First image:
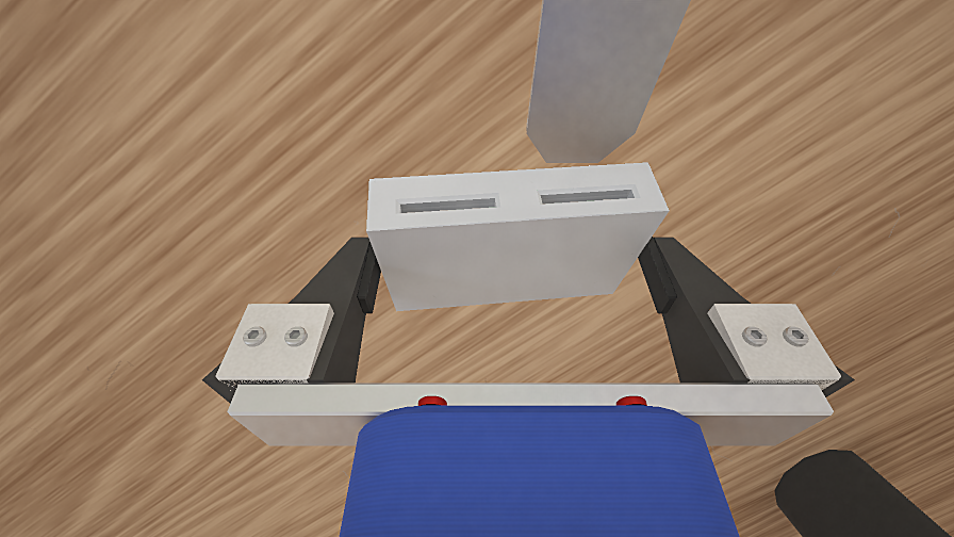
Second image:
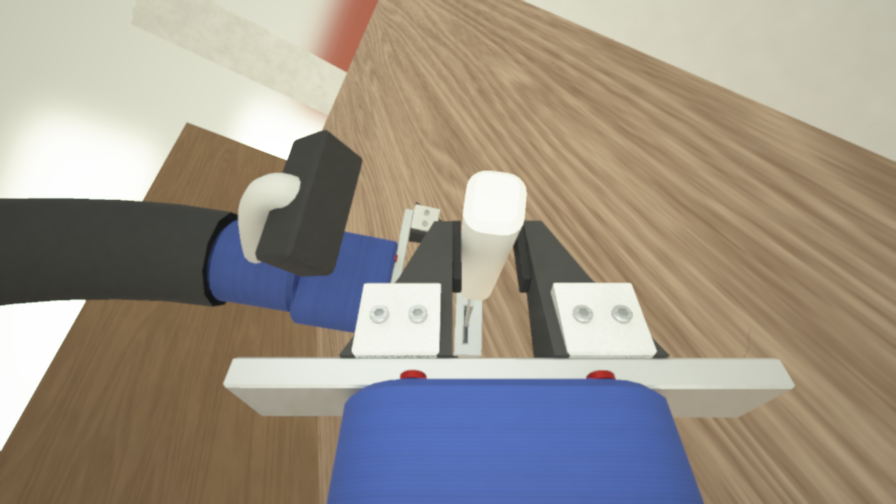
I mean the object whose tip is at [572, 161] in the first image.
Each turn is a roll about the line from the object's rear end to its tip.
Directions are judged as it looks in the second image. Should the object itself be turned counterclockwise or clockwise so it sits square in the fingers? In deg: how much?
counterclockwise, 8 degrees
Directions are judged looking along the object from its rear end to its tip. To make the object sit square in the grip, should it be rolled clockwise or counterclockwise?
counterclockwise
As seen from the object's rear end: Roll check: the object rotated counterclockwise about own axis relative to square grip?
no
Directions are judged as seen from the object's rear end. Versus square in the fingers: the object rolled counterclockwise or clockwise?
clockwise
